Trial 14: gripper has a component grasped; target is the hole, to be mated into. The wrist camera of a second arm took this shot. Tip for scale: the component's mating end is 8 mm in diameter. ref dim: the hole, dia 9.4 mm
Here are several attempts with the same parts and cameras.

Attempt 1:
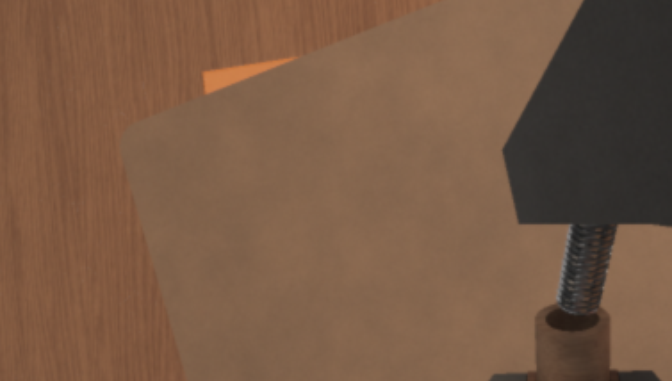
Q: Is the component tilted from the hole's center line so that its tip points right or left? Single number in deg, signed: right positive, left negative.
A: -9
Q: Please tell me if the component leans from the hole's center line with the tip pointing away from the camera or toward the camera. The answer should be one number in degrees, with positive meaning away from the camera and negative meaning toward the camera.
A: 12
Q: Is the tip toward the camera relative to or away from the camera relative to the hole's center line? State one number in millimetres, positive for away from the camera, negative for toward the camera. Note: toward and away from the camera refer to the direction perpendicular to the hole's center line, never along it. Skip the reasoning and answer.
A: 2.5
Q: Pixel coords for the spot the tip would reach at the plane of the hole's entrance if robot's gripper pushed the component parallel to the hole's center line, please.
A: [577, 312]
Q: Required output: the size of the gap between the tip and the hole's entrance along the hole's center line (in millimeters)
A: 1.9 mm

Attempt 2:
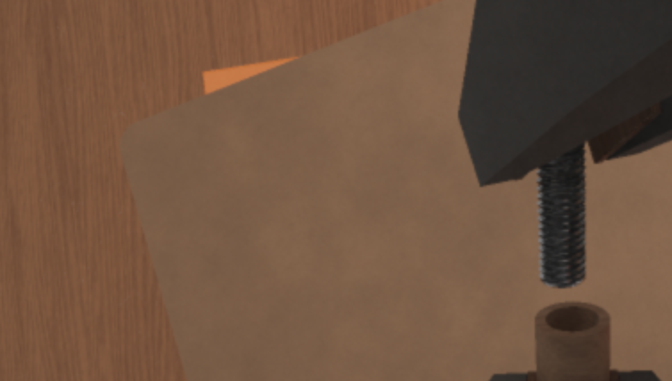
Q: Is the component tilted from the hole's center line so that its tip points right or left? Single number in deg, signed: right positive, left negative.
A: 0
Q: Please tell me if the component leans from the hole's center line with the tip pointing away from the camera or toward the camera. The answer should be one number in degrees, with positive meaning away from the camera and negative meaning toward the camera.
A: 0
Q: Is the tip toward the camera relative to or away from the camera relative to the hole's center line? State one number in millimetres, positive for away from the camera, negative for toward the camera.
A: -0.4
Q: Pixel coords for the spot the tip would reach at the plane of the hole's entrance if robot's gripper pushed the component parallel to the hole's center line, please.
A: [563, 319]
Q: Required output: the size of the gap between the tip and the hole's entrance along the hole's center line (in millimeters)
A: 7.8 mm

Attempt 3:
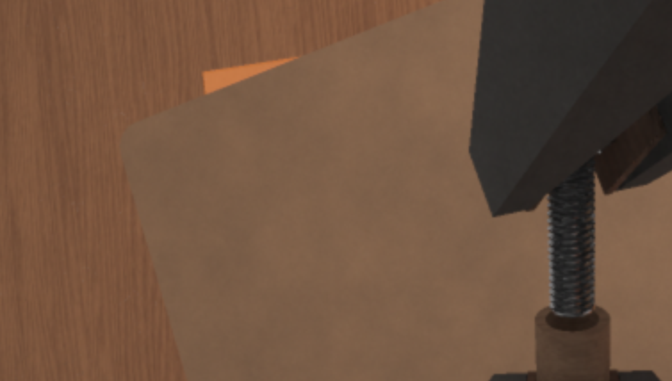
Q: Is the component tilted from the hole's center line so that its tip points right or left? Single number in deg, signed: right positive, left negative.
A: 0
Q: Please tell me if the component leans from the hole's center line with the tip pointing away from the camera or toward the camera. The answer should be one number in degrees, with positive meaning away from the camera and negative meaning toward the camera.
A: 0
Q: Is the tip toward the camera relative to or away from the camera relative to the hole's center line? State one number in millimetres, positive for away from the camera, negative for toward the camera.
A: 0.0
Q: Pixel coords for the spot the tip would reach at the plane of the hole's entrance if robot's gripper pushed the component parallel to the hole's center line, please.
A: [572, 318]
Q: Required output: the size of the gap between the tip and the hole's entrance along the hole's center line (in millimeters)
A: 2.1 mm

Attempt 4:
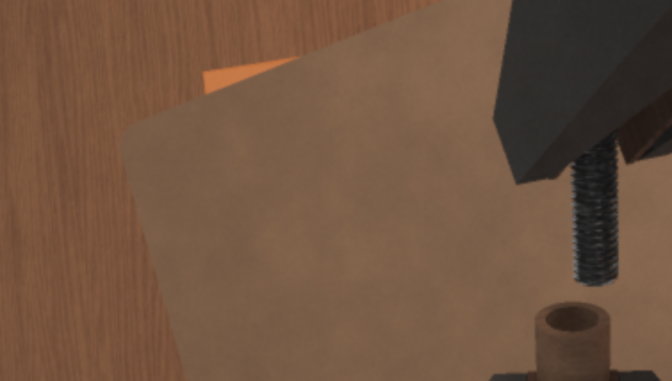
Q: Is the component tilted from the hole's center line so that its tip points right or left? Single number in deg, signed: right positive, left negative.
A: 1
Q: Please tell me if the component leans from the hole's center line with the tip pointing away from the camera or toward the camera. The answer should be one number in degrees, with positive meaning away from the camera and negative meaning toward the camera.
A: -2
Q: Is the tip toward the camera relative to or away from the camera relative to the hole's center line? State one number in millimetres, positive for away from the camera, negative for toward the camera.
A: 2.5
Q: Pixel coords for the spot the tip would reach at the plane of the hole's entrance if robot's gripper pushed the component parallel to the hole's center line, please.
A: [595, 311]
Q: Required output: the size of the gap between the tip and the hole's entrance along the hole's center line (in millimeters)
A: 6.4 mm

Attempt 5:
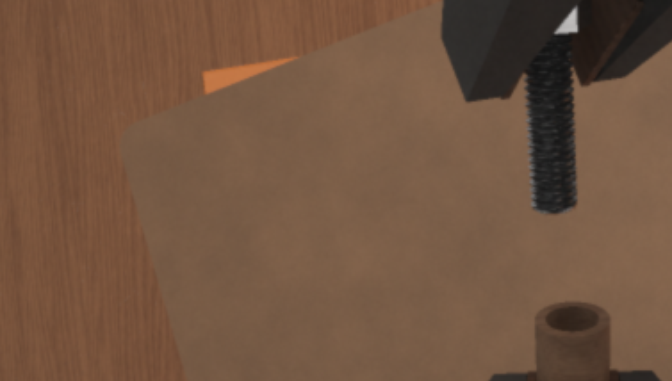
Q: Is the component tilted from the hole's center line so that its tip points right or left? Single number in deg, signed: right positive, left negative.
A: 1
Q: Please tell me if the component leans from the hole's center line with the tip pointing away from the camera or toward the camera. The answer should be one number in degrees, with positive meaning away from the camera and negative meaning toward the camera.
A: 1
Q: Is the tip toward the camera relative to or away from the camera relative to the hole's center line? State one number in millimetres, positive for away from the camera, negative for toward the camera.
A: 4.7
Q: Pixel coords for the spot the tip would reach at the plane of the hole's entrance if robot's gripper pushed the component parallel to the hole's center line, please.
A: [556, 306]
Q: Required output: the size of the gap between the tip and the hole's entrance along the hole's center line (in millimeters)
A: 18.8 mm

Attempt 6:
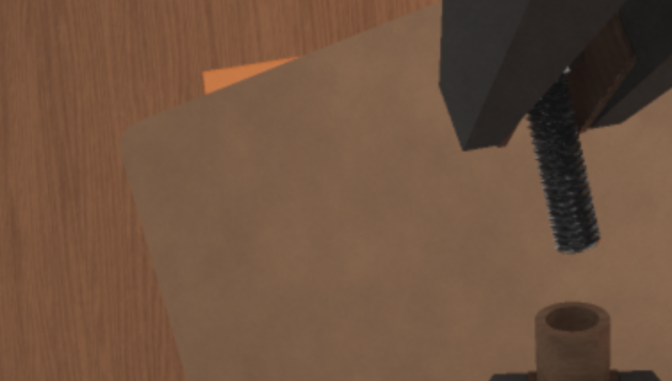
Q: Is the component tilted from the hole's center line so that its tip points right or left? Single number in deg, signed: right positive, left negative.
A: 11
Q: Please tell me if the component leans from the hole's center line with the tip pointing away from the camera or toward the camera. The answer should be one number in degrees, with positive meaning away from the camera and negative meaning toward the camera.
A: -3
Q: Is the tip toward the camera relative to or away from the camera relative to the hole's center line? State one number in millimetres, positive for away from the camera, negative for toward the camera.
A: 1.8
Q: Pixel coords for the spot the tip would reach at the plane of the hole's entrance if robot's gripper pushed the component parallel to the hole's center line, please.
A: [579, 313]
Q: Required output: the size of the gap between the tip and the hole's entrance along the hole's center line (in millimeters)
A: 12.9 mm

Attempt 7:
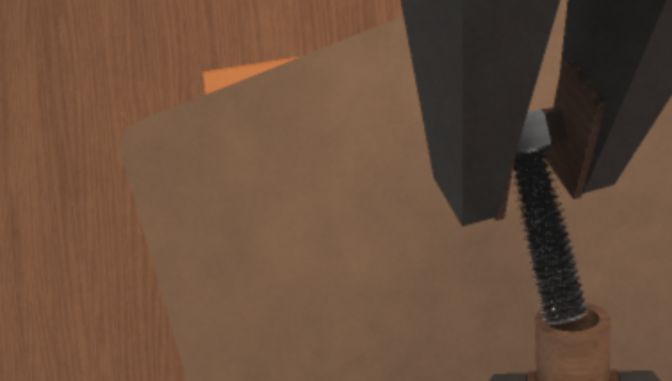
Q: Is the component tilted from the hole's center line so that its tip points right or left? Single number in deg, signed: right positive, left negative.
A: 12
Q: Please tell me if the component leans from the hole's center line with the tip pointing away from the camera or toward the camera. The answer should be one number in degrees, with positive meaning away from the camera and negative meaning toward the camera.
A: -16
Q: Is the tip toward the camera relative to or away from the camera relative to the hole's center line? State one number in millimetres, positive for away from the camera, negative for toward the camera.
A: -3.0
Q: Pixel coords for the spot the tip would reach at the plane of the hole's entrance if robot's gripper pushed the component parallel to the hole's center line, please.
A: [566, 326]
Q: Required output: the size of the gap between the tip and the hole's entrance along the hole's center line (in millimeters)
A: 1.6 mm

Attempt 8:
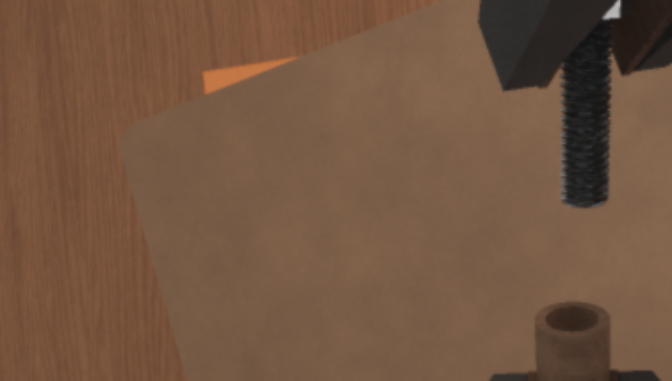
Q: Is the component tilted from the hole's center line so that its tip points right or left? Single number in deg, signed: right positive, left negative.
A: -1
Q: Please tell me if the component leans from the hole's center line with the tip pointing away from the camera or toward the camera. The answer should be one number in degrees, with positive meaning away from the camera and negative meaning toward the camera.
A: 0
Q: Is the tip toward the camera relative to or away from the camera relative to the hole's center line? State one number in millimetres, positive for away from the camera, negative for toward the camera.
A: 1.1
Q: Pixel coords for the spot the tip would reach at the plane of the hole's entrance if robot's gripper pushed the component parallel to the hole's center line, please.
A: [585, 315]
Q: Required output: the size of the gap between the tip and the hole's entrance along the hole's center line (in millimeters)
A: 21.0 mm
